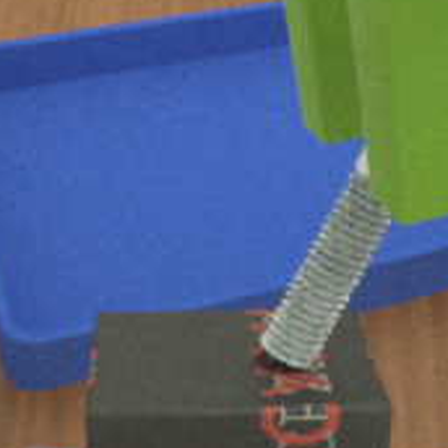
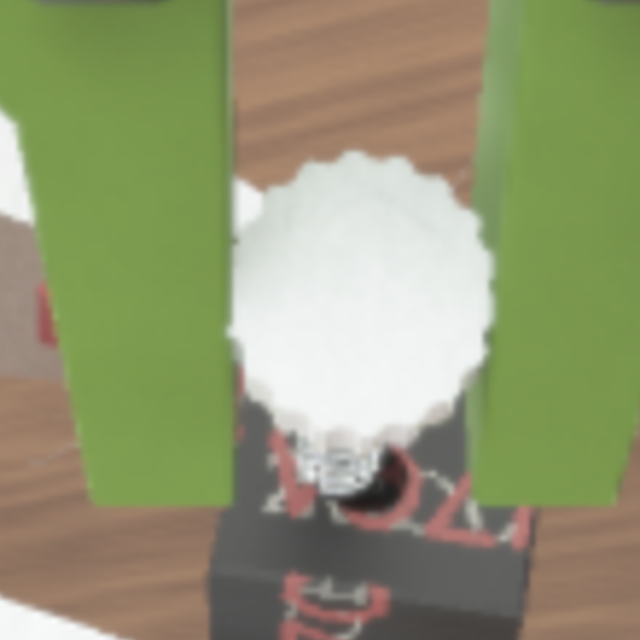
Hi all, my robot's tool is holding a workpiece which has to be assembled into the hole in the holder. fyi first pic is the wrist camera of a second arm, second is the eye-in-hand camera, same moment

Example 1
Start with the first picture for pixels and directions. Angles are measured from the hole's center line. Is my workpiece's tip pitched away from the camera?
No.
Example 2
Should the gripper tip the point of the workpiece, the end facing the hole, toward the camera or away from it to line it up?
Away from it
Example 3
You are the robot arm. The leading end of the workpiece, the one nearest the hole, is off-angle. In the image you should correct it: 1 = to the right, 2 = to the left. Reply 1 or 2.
1
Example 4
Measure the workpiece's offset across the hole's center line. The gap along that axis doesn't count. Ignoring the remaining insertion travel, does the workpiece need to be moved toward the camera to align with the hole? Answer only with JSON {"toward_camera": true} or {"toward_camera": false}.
{"toward_camera": false}
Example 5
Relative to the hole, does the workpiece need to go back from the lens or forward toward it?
Back from the lens, 2 mm.
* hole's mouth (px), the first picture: [283, 360]
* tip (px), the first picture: [285, 352]
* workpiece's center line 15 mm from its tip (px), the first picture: [357, 223]
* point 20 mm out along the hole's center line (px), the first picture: [290, 174]
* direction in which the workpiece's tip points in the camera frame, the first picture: [-0.45, 0.88, 0.17]
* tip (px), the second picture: [338, 453]
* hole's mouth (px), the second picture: [364, 476]
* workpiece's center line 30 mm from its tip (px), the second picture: [354, 338]
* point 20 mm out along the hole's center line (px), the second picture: [385, 272]
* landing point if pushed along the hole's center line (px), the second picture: [336, 471]
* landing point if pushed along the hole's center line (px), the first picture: [284, 369]
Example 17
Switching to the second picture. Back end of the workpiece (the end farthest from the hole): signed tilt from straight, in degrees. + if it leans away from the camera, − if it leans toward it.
-26°
